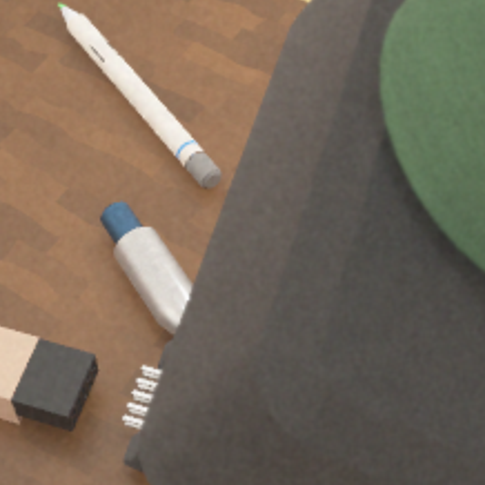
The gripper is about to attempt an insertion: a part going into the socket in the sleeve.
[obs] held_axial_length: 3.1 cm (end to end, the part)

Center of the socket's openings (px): [84, 393]
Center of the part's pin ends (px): [133, 395]
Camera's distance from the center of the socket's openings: 26.2 cm
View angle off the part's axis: 77.0°
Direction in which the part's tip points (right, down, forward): [-0.96, -0.26, 0.14]
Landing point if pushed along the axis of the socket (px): [89, 382]

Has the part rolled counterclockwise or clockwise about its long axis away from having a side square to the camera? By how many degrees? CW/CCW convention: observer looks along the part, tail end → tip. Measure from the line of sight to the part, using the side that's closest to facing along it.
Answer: 19.8° clockwise

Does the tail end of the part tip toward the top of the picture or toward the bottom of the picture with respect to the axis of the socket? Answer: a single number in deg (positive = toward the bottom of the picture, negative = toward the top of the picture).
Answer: 0.0
